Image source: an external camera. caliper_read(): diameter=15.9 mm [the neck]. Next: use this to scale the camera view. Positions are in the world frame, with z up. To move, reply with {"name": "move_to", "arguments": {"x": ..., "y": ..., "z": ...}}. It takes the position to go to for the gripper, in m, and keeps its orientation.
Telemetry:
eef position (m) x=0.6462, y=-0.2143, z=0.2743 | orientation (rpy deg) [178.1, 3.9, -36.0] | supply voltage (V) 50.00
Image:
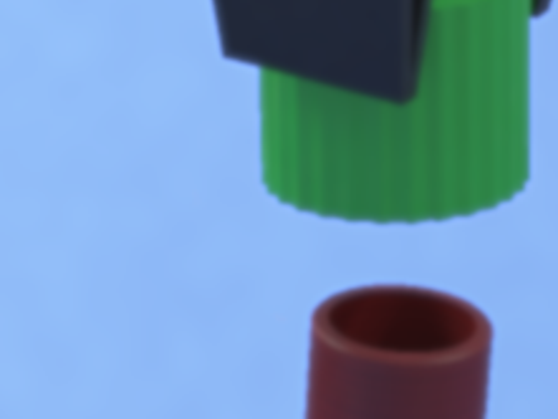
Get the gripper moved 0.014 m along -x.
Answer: {"name": "move_to", "arguments": {"x": 0.6322, "y": -0.2143, "z": 0.2743}}
